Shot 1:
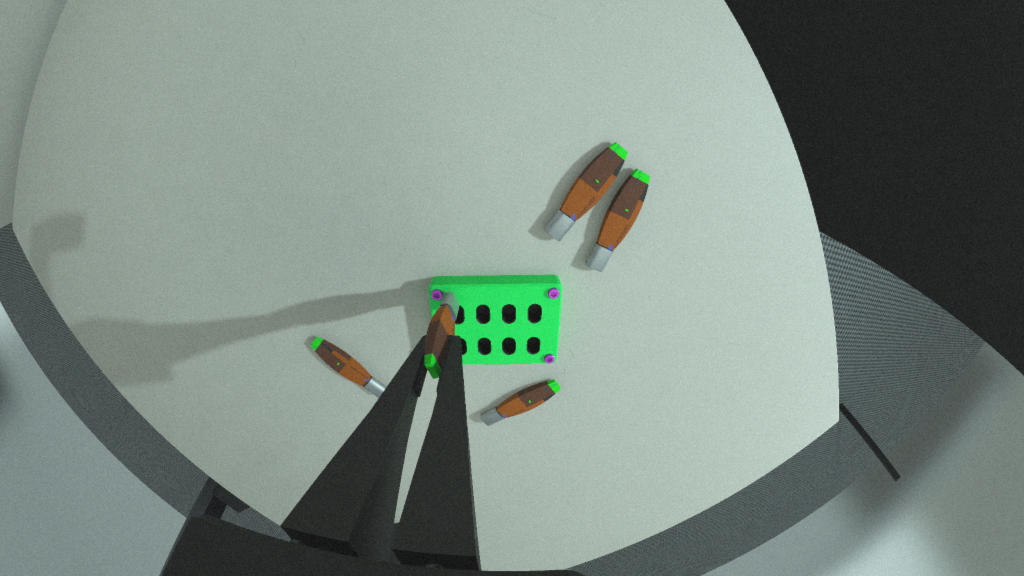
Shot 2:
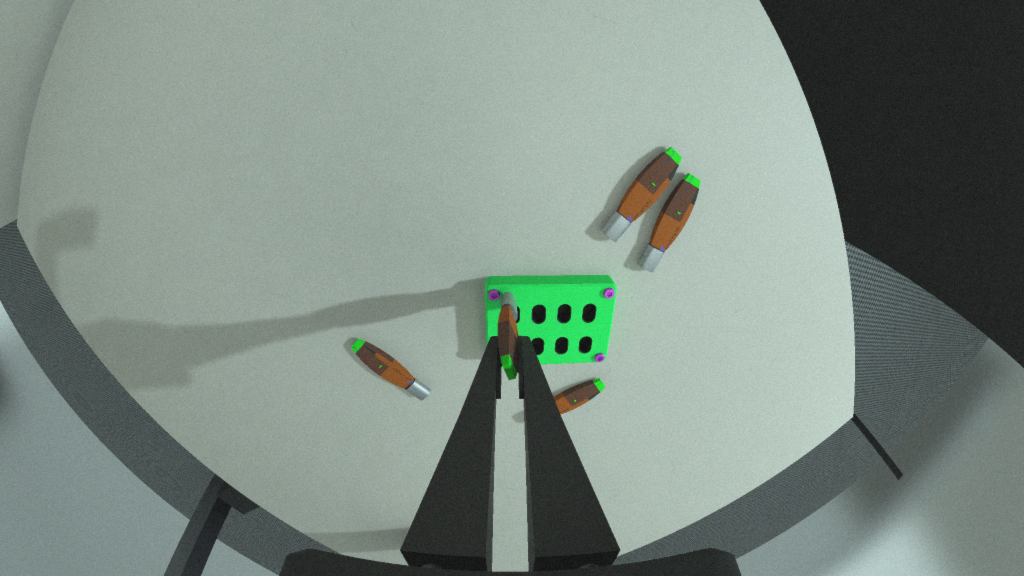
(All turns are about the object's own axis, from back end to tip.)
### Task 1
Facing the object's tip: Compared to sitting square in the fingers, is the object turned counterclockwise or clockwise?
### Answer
clockwise
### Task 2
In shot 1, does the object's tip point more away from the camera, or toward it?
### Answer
away
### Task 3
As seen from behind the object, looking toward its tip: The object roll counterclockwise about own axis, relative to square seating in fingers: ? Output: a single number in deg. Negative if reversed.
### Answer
19
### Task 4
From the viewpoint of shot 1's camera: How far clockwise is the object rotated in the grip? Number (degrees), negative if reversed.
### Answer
-19
